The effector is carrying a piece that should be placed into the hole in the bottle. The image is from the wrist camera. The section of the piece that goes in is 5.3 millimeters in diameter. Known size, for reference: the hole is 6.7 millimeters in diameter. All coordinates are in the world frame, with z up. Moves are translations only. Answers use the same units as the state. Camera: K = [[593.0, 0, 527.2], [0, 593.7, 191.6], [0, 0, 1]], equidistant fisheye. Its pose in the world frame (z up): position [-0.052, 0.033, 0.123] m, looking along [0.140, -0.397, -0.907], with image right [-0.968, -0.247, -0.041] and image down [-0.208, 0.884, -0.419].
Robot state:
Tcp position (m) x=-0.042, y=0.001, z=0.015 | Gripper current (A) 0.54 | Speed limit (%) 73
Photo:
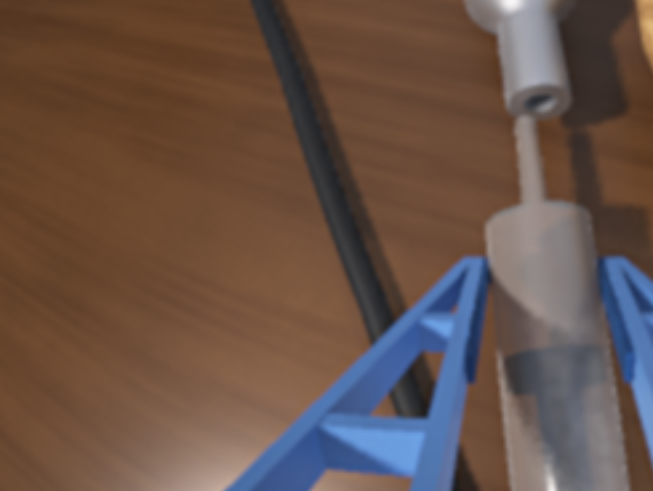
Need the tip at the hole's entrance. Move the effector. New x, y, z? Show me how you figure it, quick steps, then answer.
Now at x=-0.042, y=0.001, z=0.015
Move by x=-0.002, y=-0.004, z=0.002
x: -0.042 - 0.002 = -0.044
y: 0.001 - 0.004 = -0.003
z: 0.015 + 0.002 = 0.017
So: x=-0.044, y=-0.003, z=0.017

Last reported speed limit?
73%

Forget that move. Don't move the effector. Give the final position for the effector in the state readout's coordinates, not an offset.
x=-0.042, y=0.001, z=0.015
